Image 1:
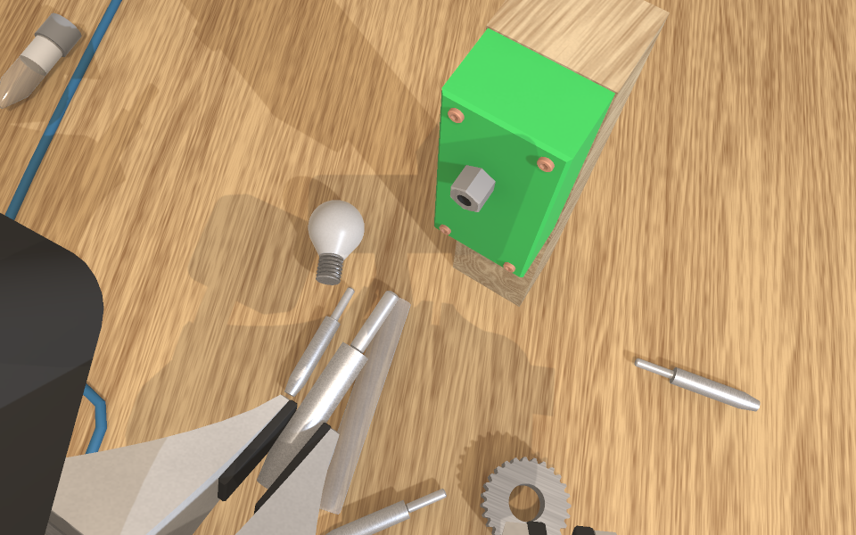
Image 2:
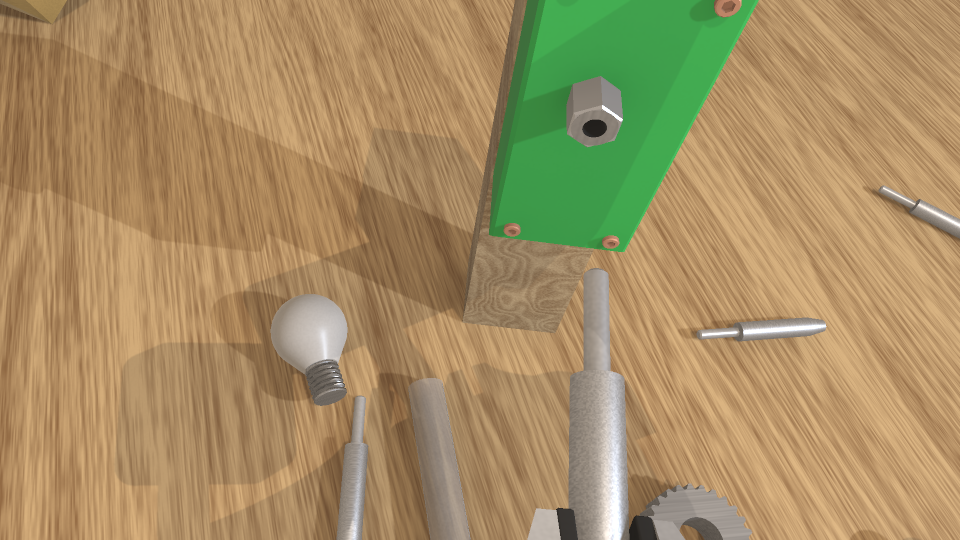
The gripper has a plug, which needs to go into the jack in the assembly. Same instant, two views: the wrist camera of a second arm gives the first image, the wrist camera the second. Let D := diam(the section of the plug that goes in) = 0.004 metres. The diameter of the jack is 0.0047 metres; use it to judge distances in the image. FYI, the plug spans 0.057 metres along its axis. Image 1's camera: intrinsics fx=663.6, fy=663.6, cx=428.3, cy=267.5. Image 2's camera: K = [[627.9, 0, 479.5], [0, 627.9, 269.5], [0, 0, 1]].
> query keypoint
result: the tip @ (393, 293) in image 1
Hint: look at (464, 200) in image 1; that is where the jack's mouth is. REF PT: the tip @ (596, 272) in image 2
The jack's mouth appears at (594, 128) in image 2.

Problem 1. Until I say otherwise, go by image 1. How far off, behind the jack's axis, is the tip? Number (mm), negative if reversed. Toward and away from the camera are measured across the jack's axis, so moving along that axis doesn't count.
0
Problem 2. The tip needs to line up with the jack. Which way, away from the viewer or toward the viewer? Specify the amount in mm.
0 mm
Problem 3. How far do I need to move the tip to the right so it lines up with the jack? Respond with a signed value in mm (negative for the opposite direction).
+1
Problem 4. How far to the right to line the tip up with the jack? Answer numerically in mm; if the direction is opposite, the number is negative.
+1
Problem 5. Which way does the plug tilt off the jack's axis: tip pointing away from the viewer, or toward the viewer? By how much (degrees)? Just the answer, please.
6 deg toward
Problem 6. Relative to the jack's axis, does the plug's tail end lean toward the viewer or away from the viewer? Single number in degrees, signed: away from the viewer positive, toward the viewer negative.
+6
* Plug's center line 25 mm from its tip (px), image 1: (340, 373)
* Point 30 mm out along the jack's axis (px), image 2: (600, 254)
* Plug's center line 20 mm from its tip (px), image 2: (597, 391)
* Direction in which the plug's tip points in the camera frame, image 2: [0.08, -0.88, 0.47]
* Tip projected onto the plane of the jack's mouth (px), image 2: (589, 125)
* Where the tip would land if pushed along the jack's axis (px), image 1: (460, 197)
